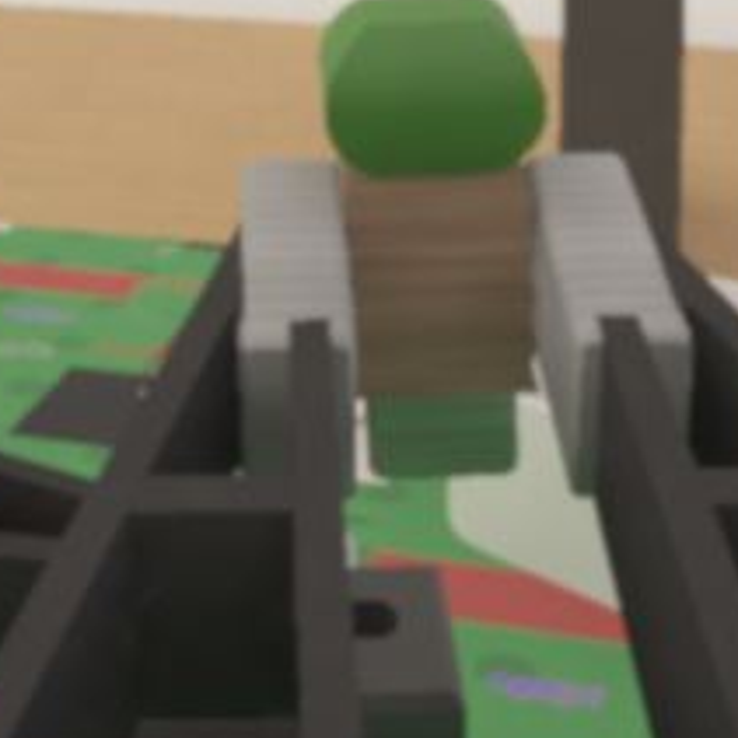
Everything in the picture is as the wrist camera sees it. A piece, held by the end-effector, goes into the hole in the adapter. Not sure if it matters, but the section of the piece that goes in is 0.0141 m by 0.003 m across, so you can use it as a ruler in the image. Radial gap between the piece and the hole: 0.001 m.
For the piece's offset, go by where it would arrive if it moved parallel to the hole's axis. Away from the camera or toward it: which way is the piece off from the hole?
toward
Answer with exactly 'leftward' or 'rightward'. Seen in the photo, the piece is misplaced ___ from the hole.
rightward
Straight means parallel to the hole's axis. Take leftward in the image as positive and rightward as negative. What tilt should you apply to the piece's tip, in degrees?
2.4°
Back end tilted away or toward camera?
away
